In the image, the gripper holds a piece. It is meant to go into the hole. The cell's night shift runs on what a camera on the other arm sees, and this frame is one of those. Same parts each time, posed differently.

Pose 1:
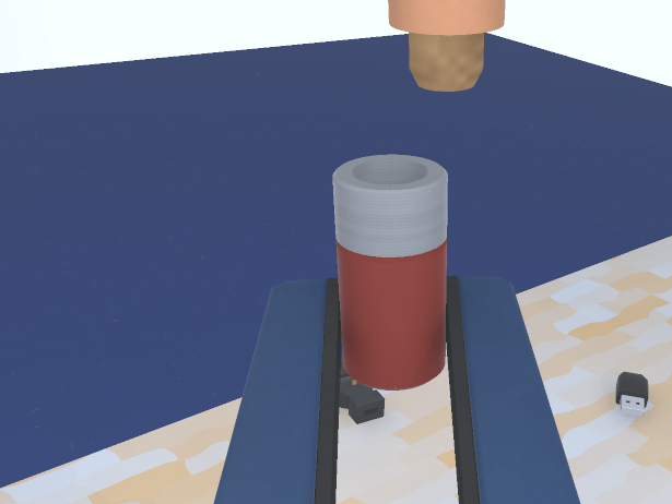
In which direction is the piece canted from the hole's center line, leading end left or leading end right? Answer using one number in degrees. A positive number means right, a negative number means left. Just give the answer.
0
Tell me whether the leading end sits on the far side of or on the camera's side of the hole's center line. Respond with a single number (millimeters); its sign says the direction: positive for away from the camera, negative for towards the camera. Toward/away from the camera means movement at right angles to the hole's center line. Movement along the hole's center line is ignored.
4.2
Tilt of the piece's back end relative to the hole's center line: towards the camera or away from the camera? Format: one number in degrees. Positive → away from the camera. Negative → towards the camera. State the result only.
-1

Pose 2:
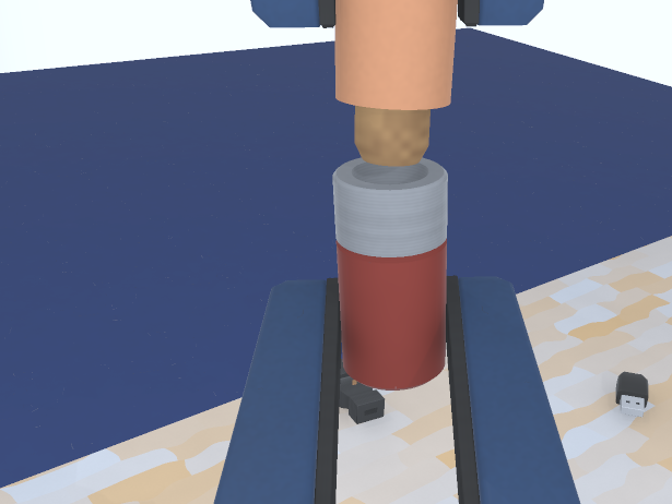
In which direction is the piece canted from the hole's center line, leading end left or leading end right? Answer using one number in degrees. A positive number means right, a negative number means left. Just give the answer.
-3
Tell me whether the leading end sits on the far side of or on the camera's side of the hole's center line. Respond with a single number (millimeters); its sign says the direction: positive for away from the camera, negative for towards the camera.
-0.1
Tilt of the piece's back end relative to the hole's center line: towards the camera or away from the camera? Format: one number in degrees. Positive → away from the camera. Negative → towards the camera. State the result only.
5

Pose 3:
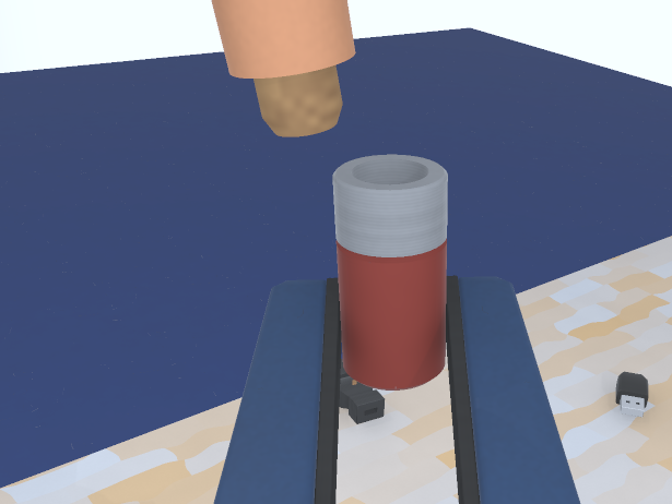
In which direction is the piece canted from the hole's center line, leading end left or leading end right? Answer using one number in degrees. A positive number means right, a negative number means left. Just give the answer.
7
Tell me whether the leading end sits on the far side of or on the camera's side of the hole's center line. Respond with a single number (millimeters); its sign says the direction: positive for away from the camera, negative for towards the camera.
-5.2
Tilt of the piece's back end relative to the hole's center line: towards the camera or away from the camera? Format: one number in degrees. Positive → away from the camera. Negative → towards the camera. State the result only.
1

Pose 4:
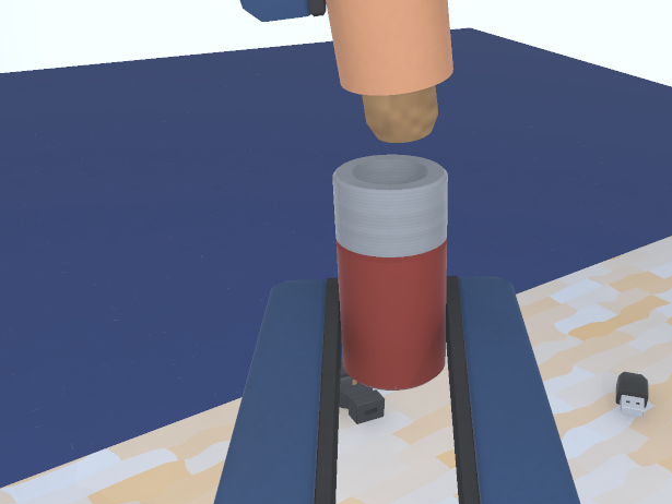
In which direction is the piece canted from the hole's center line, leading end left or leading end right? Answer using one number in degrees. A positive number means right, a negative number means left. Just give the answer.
6
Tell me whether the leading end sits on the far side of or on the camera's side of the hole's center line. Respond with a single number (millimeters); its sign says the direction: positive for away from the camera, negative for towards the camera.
3.3
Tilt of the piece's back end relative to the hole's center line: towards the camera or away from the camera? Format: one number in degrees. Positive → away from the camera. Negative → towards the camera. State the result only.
-5

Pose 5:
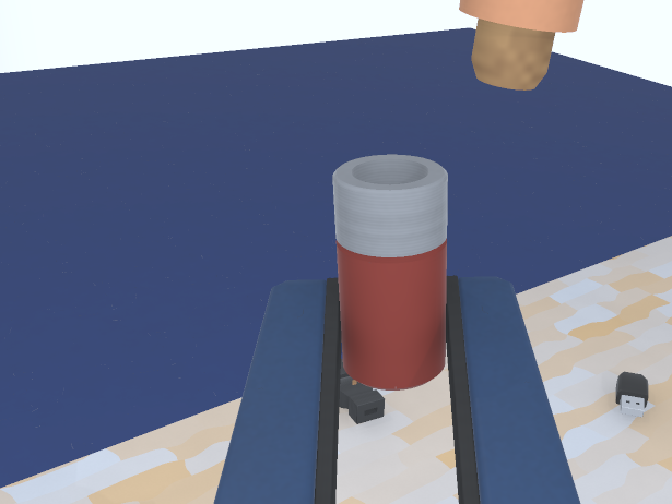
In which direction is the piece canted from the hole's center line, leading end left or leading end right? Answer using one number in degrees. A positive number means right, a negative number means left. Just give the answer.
-9
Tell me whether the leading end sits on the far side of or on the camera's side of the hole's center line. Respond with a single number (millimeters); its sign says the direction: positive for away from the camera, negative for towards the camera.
0.8
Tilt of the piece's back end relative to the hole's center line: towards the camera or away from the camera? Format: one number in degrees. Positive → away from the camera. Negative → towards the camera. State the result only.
2

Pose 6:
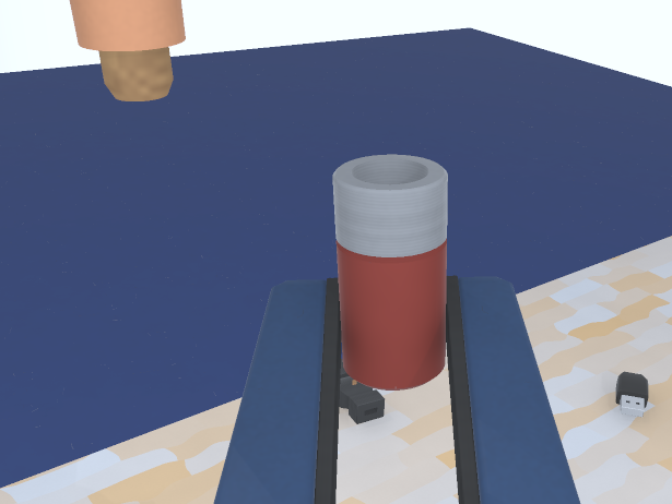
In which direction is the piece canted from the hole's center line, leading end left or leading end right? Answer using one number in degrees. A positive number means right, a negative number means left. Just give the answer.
0
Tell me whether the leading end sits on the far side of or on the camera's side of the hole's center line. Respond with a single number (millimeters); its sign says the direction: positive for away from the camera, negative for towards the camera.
20.3
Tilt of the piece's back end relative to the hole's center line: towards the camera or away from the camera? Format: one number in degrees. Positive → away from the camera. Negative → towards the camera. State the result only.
0

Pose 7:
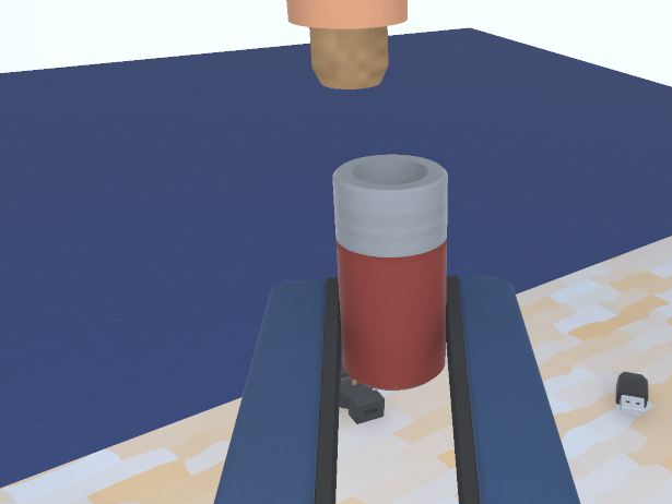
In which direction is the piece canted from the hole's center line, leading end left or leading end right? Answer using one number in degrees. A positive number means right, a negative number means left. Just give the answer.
0
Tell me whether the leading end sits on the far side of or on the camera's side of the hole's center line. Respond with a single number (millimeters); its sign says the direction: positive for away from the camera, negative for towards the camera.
1.9
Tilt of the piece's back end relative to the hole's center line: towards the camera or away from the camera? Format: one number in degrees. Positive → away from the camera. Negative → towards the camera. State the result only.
1

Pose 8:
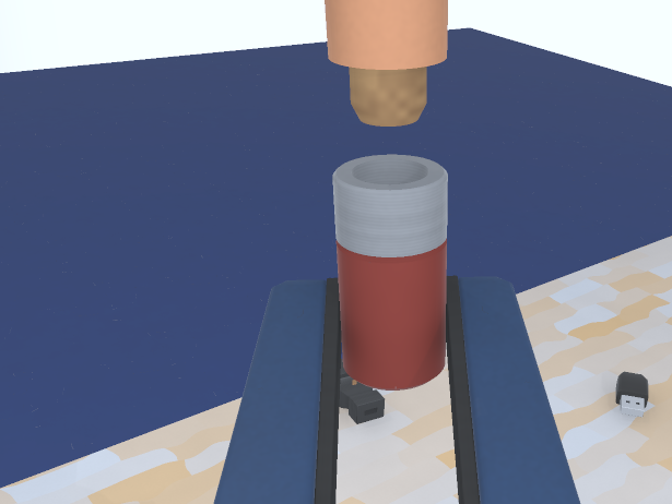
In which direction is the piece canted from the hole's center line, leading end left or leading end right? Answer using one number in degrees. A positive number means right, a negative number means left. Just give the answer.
0
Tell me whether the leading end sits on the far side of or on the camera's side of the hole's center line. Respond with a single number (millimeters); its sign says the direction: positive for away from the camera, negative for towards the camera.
0.0
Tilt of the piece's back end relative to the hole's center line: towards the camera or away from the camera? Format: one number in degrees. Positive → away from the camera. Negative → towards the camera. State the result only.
0
